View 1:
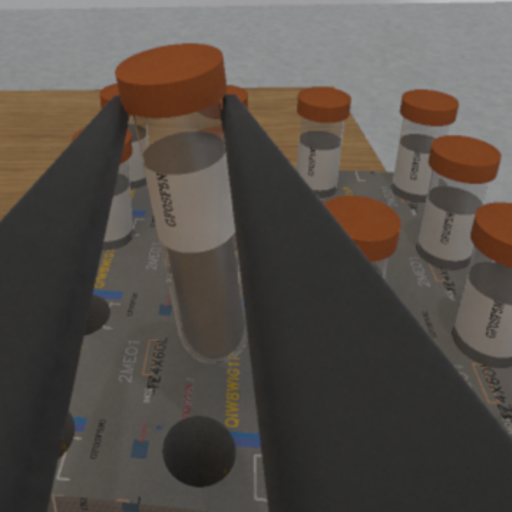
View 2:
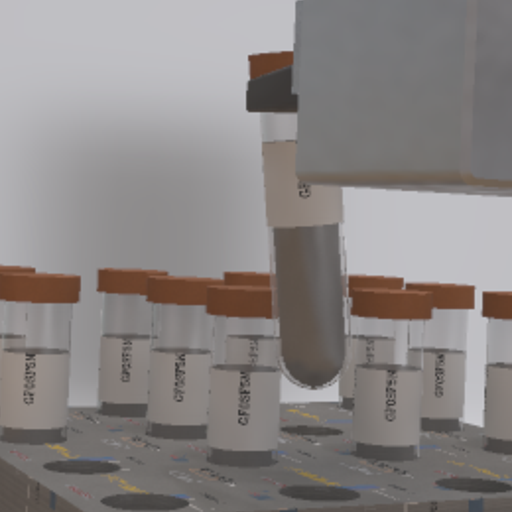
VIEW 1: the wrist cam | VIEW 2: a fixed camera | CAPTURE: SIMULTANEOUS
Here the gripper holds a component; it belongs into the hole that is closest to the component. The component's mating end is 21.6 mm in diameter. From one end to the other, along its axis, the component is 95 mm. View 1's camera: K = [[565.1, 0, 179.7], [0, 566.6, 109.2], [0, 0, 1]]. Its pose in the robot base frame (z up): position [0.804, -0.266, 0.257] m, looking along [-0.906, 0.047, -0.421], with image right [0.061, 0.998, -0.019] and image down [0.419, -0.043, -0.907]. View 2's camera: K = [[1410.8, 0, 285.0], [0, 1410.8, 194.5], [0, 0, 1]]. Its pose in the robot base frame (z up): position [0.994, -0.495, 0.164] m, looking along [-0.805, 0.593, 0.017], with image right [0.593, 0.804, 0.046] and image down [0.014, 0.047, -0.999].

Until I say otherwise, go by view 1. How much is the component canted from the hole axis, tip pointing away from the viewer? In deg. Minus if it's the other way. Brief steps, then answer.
If it were straight, the component would be seen about 42° from end-on
It's seen about 42° from end-on
Its rear end leans 42 - 42 = 0°
Answer: 0

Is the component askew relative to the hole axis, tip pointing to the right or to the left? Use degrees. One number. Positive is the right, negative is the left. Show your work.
Tip at (218, 350)
50 mm back along its center line: (195, 216)
If it were straight, that would be at (219, 214)
The difference has a component of 24.6 px to the left
At about 3.71 px/mm, that's 24.6 / 3.71 = 6.6 mm
Its rear end leans asin(6.6 / 50) = 8° that way, so its tip points to the right
Answer: 8

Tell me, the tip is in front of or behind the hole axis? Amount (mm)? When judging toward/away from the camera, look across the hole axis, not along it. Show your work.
View 1: tip at (218, 350), hole at (199, 449)
View 2: tip at (315, 388), hole at (319, 493)
Let g be the gap along the axis, d the offset away from view 1's camera, and s the offset to the right in view 1
s ≈ 5.7 mm
In view 1 it looks 26.1 mm out along the axis: 0.56 g + 0.83 d - 0.02 s = 26.1
In view 2 it looks 29.0 mm out along the axis: 0.98 g + 0.16 d + 0.1 s = 29.0
Solving: g = 26.8 mm, d = 13.5 mm
Answer: 13.5 mm behind

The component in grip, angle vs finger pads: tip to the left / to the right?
Right

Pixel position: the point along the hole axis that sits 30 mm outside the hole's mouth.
(198, 379)

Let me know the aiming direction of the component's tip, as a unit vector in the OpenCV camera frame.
[0.15, 0.90, 0.42]

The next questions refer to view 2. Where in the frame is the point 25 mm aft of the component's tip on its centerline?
(310, 300)

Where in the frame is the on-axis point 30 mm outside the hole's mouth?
(324, 382)

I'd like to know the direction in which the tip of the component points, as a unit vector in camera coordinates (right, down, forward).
[0.06, 1.00, 0.06]

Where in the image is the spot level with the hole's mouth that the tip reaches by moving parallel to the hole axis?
(311, 482)

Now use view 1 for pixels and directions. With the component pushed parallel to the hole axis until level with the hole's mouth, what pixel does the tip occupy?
(217, 409)
